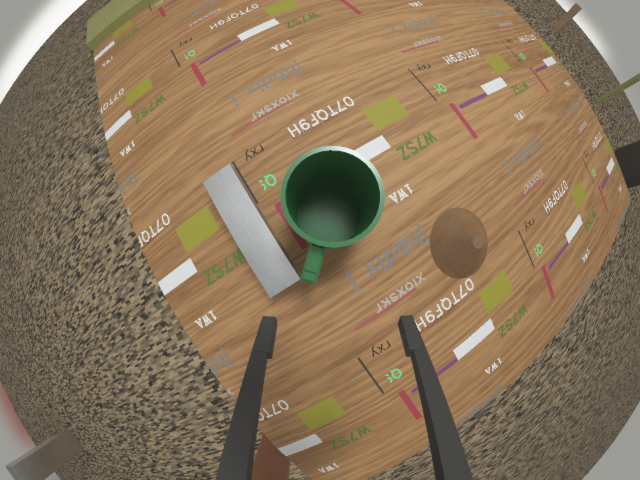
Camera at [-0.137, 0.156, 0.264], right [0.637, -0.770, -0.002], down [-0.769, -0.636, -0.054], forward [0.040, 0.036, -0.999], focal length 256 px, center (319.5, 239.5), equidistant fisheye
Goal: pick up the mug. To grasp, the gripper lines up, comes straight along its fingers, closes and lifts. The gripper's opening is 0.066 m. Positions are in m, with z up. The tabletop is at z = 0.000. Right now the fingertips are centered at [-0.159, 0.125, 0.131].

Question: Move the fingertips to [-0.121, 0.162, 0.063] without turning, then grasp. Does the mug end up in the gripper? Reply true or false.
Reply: true
